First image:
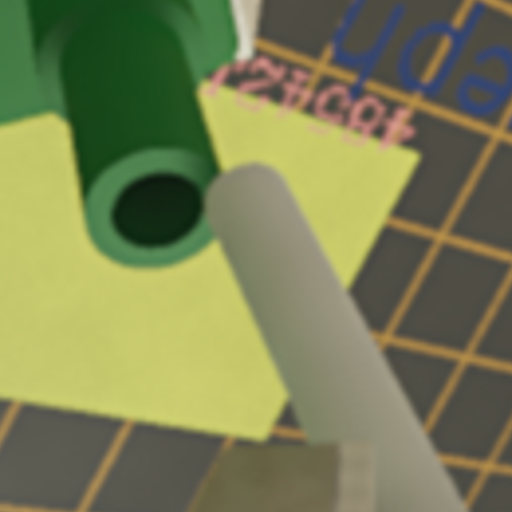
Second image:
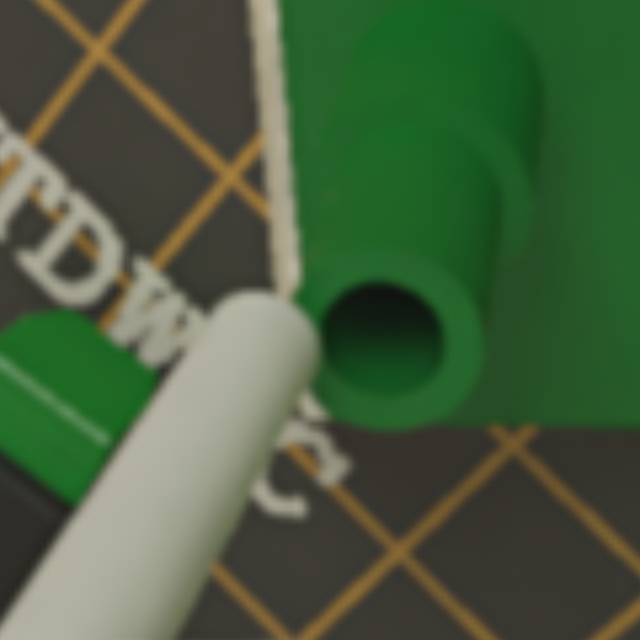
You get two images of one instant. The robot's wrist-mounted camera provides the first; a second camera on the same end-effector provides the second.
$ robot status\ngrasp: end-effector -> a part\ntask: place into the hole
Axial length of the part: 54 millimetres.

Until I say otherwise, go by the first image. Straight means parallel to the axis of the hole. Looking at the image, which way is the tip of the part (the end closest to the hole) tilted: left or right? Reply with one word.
left

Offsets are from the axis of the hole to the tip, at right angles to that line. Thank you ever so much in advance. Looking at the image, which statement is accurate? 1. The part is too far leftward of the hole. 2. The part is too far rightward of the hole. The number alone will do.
2

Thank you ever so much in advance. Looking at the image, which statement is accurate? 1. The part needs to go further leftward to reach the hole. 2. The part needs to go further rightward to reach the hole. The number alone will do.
1
